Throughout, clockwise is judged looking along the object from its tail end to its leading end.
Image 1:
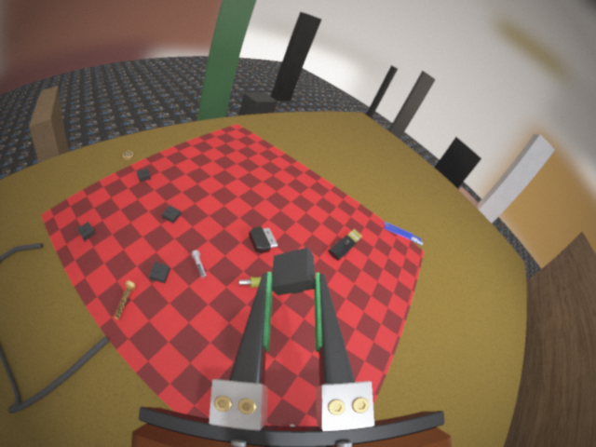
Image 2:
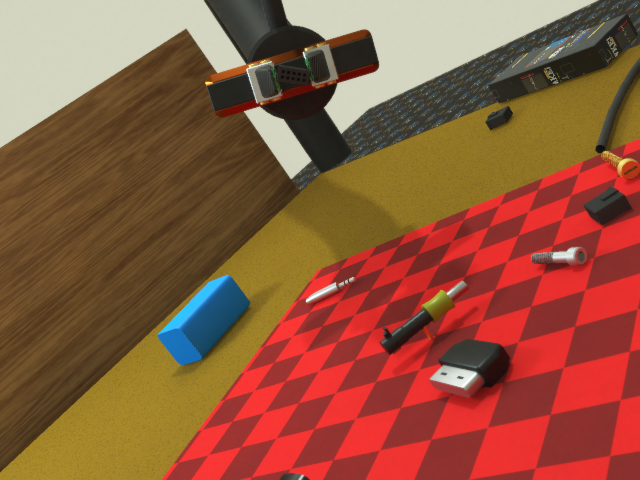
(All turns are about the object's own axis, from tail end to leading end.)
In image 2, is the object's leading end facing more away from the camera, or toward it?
Toward

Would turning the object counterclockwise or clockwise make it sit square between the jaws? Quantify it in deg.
Clockwise, 25°

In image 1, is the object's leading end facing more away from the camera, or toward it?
Away
